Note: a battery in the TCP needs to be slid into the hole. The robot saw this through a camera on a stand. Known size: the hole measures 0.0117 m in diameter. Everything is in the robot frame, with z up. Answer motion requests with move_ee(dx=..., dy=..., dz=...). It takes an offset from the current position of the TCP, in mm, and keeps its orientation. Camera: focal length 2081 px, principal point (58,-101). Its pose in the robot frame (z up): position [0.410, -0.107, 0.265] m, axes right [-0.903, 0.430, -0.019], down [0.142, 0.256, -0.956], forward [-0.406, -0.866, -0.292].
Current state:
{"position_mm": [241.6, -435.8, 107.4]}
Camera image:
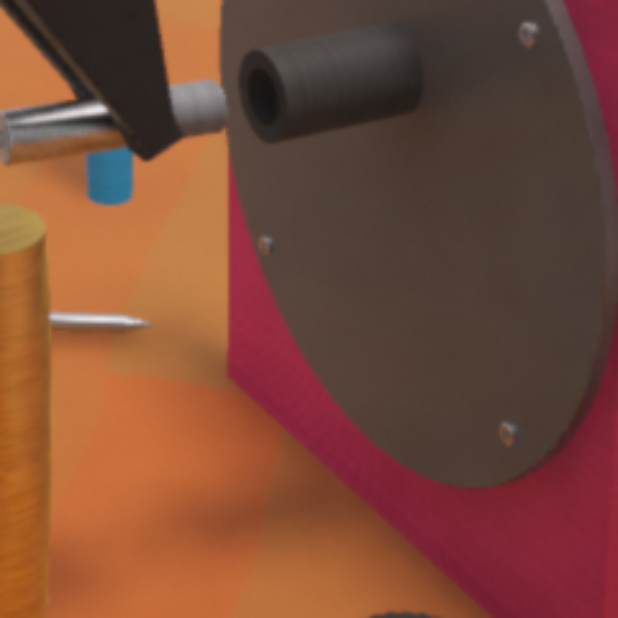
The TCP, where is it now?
[241.6, -435.8, 107.4]
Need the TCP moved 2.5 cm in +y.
move_ee(dx=0.0, dy=25.0, dz=0.0)
